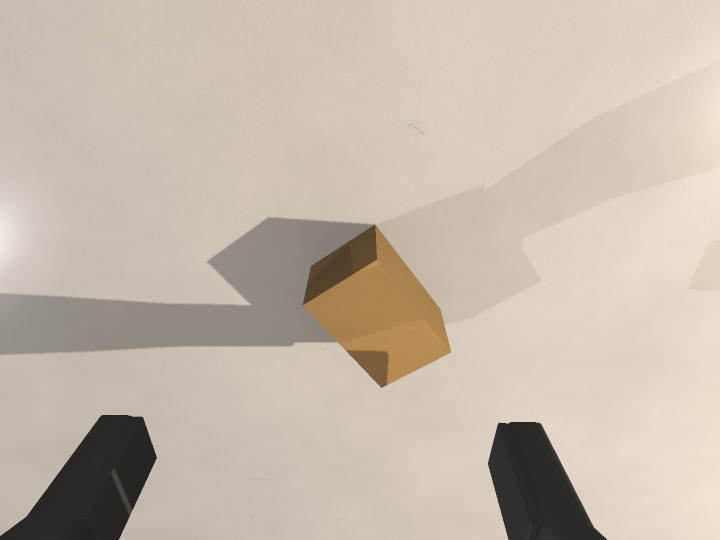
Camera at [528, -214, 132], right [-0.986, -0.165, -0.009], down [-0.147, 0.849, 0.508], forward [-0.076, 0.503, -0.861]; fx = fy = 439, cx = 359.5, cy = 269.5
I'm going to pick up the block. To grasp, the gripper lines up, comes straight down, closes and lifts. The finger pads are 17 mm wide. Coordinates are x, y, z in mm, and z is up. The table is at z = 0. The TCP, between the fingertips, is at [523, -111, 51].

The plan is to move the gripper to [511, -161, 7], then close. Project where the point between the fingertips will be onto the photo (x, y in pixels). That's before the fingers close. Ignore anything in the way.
[391, 218]

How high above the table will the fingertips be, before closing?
7 mm

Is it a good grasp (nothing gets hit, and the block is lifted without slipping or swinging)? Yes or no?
No
